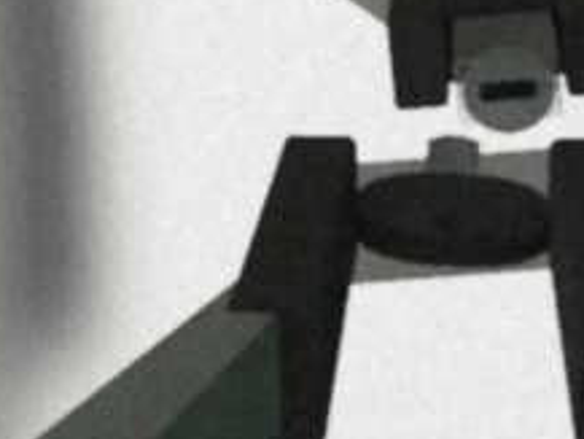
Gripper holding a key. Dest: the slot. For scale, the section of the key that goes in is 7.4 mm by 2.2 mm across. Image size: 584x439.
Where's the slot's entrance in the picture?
(508, 90)
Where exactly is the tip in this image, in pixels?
(454, 141)
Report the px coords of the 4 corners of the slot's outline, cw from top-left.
(479, 83), (536, 78), (537, 97), (481, 102)
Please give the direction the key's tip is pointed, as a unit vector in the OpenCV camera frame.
[0.01, -0.12, 0.99]
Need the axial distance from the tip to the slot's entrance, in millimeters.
6.4 mm
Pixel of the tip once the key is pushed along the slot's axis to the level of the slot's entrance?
(454, 124)
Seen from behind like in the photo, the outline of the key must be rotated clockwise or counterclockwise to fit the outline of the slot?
counterclockwise
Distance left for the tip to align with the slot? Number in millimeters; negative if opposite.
-8.0
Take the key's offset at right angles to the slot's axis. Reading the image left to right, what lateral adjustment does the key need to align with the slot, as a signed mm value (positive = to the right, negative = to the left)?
+8.0 mm
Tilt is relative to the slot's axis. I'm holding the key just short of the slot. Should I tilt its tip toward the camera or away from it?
Toward the camera.
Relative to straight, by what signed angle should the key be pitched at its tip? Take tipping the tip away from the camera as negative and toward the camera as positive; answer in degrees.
+7°
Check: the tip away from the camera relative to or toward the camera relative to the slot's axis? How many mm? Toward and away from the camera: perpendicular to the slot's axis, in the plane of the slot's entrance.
Away, 4.7 mm
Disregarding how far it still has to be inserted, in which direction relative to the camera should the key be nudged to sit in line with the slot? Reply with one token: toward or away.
toward
